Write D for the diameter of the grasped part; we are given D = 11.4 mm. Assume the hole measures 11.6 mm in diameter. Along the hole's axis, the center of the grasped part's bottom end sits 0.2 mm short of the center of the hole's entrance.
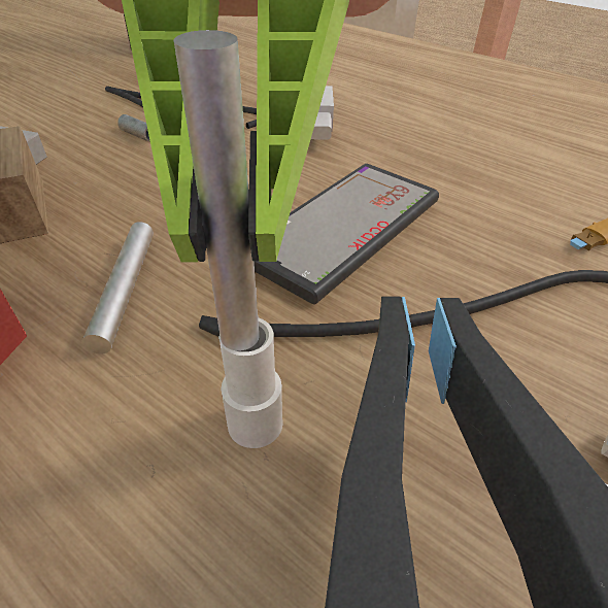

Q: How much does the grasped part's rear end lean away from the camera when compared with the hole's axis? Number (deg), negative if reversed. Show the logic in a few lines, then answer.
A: If it were straight, the grasped part would be seen about 43° from end-on
It's seen about 43° from end-on
Its rear end leans 43 - 43 = 0°
Final answer: 0
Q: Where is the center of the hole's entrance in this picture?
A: (246, 335)
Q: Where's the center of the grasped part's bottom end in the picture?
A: (239, 336)
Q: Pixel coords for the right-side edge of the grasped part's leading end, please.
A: (259, 334)
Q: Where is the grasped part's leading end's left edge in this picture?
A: (220, 338)
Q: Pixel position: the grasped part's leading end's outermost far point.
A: (238, 322)
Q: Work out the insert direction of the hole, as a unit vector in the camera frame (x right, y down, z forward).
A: [-0.01, 0.70, 0.72]
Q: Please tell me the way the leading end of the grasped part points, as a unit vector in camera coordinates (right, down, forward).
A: [-0.01, 0.70, 0.72]
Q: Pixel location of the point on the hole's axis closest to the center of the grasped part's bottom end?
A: (246, 334)
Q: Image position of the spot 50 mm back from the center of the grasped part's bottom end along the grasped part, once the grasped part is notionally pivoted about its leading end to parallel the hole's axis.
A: (222, 182)
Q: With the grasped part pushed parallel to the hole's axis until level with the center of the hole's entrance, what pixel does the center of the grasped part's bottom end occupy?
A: (239, 336)
